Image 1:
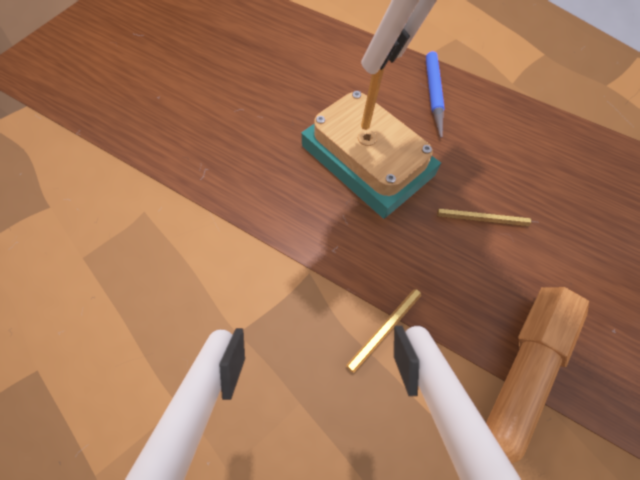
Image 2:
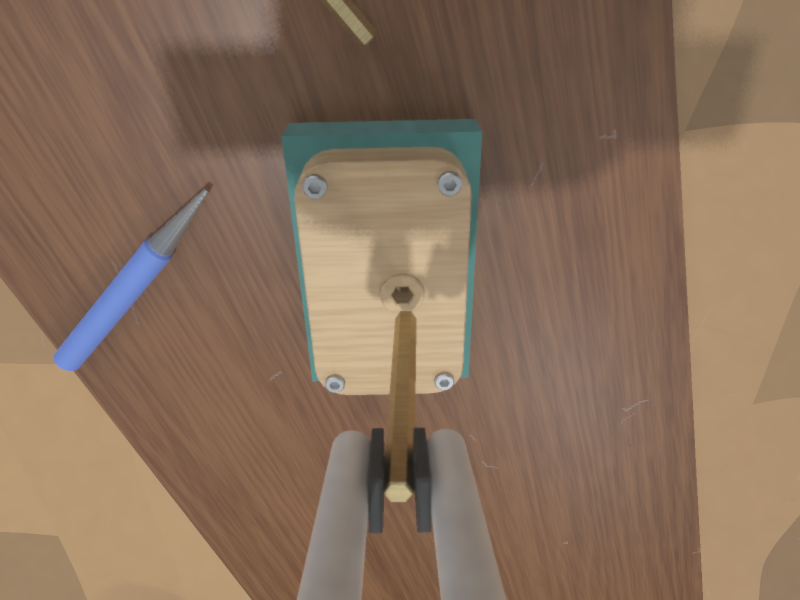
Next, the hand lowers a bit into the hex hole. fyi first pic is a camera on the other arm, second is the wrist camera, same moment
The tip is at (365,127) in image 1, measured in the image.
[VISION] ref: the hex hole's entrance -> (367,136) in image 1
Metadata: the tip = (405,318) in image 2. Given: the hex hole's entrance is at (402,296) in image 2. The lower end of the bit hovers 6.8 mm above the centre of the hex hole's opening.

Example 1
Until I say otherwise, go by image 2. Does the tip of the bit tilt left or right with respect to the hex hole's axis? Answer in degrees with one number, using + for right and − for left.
3
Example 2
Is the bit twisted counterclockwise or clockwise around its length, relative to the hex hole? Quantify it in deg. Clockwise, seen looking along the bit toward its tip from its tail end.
0°
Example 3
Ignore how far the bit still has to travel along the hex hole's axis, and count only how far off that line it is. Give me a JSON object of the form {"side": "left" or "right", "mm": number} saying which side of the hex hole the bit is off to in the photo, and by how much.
{"side": "right", "mm": 1}
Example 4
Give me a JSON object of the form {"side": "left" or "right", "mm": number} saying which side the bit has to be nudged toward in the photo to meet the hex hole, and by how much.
{"side": "left", "mm": 1}
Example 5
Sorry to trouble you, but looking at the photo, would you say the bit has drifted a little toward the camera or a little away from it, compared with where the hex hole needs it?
away
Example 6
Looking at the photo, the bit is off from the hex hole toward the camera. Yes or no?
No
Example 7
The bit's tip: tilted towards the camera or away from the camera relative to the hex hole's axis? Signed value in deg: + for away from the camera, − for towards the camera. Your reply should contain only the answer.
1
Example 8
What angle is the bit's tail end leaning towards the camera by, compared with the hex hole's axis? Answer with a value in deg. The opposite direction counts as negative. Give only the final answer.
1
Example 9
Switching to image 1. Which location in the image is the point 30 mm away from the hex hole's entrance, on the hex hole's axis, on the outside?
(374,99)
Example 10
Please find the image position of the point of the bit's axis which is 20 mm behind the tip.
(371,101)
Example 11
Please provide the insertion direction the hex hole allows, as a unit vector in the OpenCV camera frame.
[-0.01, 0.44, 0.90]
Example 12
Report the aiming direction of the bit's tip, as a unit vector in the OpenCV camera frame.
[-0.06, 0.45, 0.89]
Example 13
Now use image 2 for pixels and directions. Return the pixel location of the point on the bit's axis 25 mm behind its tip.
(403,378)
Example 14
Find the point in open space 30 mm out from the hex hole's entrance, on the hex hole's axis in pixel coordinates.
(404,365)
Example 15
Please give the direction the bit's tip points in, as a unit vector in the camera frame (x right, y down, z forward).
[0.03, -0.50, 0.87]
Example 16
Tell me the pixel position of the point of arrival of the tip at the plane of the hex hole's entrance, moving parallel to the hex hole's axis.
(405,304)
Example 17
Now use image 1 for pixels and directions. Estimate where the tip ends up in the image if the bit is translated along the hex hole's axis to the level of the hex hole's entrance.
(363,134)
